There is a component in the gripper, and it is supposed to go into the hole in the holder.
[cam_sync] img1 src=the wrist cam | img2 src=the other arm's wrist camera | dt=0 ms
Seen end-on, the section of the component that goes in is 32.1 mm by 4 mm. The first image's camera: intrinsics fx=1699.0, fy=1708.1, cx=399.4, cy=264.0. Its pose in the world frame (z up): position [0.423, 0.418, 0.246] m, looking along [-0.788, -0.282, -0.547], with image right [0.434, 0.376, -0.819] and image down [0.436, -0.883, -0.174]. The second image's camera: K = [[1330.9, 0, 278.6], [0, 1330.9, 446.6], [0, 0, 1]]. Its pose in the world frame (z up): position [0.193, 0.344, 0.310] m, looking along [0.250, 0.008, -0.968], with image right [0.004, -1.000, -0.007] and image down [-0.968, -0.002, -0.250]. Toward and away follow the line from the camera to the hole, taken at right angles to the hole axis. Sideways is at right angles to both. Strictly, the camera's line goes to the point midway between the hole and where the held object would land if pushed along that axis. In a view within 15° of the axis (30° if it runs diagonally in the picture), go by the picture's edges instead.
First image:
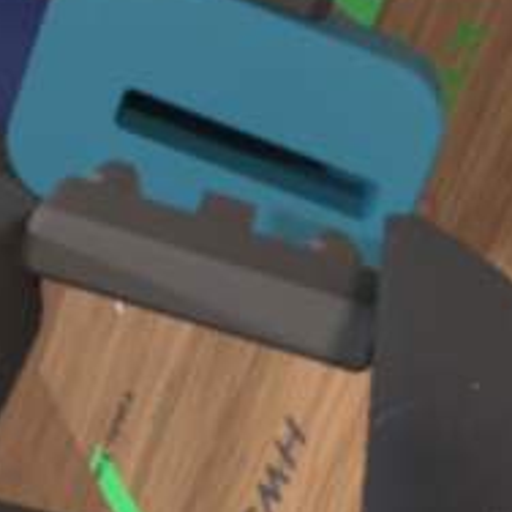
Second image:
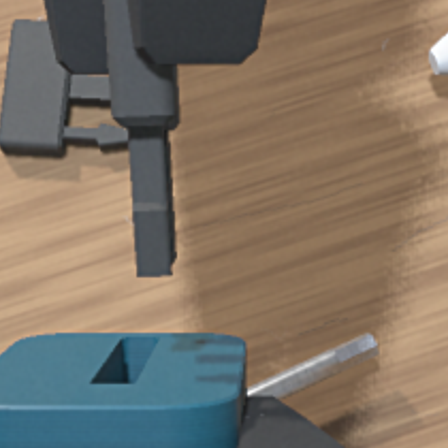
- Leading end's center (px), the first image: (226, 211)
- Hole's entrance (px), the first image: (248, 155)
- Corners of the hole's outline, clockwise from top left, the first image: (125, 84), (383, 184), (367, 224), (111, 125)
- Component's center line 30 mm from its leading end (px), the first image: (206, 285)
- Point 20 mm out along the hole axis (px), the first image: (231, 198)
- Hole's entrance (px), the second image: (127, 358)
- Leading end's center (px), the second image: (158, 267)
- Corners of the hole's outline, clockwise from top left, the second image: (121, 337), (160, 337), (135, 384), (88, 384)
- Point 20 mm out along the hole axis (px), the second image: (123, 198)
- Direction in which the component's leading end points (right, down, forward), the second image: [0.04, 0.98, 0.21]
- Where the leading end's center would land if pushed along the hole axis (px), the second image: (160, 358)
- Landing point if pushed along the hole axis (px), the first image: (236, 185)
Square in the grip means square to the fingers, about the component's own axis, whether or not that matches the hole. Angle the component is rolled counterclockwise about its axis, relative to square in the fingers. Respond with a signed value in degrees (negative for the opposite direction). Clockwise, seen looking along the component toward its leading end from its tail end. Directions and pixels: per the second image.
-18
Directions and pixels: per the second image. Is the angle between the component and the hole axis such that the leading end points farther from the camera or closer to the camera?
Closer
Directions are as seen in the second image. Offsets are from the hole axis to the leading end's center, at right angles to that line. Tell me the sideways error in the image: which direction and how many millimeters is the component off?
Right, 4.1 mm
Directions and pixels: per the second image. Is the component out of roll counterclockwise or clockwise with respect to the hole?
Counterclockwise
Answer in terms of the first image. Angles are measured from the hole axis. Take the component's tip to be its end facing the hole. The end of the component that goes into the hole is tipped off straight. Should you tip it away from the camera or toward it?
toward
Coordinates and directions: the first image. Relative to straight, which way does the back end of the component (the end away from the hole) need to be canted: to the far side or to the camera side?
Far side
